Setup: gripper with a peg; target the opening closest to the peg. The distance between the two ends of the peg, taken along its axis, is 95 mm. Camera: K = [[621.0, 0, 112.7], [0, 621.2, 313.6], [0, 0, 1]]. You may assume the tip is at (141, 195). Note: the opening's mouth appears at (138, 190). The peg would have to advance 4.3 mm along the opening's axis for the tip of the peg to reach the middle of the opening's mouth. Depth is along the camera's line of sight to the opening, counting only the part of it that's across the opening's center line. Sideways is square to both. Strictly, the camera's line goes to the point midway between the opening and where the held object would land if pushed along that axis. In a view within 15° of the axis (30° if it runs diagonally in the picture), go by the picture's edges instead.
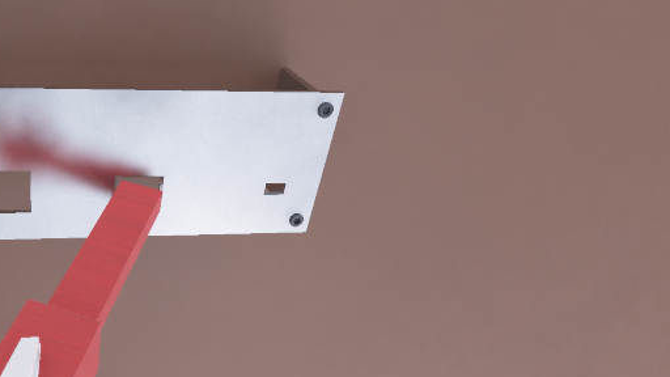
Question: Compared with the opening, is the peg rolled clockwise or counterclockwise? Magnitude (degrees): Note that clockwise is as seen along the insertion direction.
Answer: Clockwise, 1°
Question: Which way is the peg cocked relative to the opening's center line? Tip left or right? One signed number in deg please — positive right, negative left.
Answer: 31
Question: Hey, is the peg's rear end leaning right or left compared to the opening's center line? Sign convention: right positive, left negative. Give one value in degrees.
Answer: -31
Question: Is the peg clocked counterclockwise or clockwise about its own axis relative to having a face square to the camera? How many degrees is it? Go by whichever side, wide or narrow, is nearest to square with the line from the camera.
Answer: Counterclockwise, 18°
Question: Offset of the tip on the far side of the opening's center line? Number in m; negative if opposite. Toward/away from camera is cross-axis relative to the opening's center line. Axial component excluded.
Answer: 0.000
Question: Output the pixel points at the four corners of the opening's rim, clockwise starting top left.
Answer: (117, 178), (161, 178), (158, 202), (115, 203)
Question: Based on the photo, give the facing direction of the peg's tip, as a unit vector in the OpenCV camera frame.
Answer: [0.34, -0.69, 0.64]
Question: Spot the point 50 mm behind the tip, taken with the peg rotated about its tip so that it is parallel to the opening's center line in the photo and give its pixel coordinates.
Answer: (176, 276)
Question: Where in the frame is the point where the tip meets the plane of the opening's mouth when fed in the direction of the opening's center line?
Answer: (138, 189)
